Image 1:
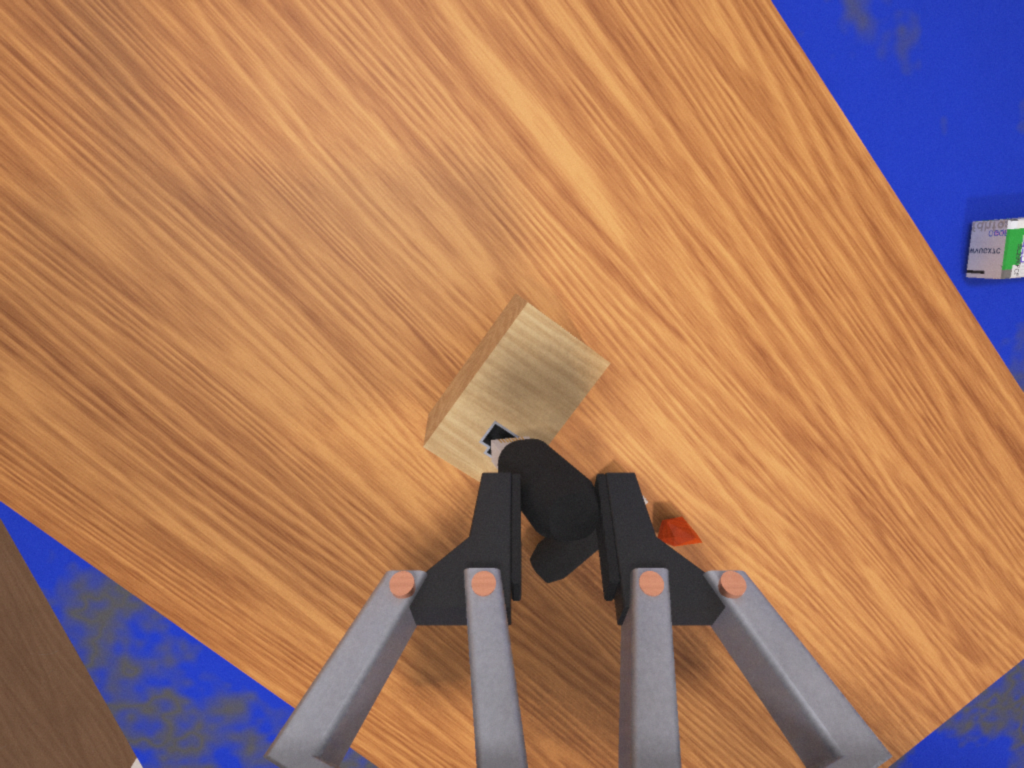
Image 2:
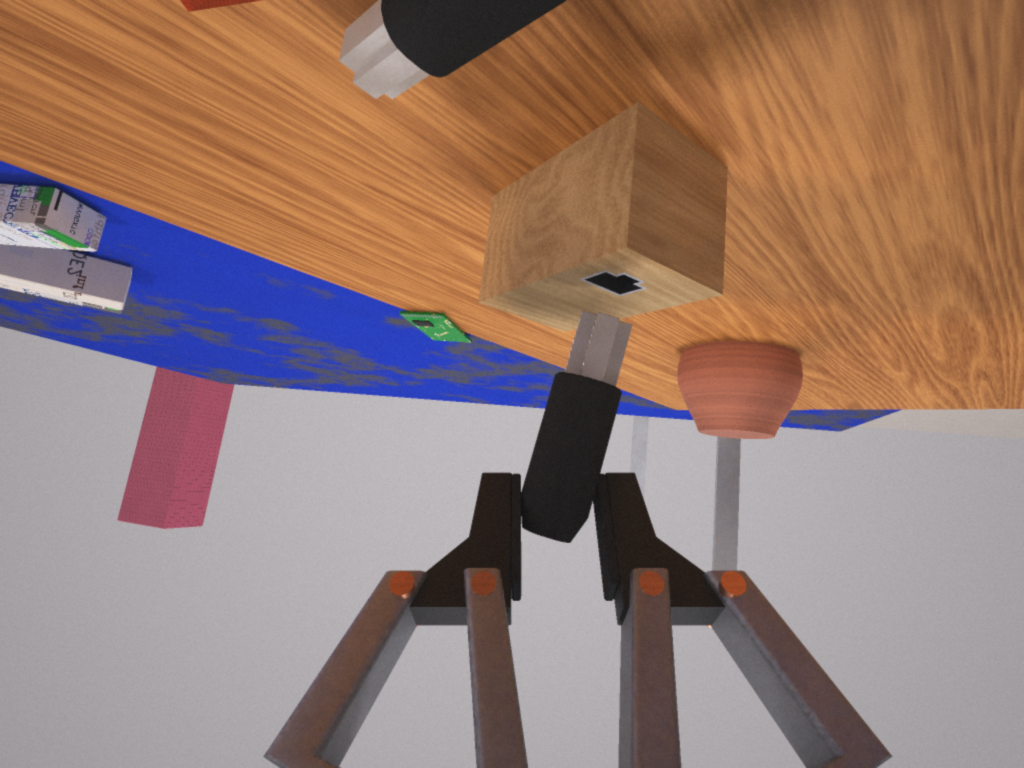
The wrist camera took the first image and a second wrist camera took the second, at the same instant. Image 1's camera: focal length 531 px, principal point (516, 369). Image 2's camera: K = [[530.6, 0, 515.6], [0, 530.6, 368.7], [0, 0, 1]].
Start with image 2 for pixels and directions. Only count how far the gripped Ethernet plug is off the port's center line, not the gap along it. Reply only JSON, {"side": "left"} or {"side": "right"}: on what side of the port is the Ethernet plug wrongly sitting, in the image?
{"side": "left"}

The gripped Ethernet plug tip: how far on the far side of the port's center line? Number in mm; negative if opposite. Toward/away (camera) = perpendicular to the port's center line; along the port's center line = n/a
1.2

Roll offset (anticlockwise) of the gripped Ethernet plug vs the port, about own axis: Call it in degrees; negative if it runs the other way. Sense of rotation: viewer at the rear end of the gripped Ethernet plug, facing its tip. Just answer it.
36.8

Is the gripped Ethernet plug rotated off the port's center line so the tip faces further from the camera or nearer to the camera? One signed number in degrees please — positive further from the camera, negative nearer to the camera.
-2.6

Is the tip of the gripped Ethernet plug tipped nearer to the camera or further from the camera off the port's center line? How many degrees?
nearer, 2.6 deg

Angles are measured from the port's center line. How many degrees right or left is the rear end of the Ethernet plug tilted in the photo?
10.4° left.
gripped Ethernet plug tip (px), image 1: (509, 448)
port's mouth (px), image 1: (504, 442)
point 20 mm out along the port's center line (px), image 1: (510, 468)
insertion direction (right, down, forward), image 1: [-0.11, -0.22, 0.97]
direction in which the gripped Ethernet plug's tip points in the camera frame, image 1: [-0.28, -0.15, 0.95]
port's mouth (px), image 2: (613, 283)
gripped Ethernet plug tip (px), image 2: (605, 320)
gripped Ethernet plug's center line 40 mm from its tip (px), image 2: (558, 489)
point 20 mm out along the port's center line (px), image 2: (606, 367)
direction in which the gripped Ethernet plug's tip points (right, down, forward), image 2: [0.28, -0.95, 0.12]
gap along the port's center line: 8.6 mm
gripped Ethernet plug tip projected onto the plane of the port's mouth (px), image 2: (608, 285)
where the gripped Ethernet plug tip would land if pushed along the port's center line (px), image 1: (507, 438)
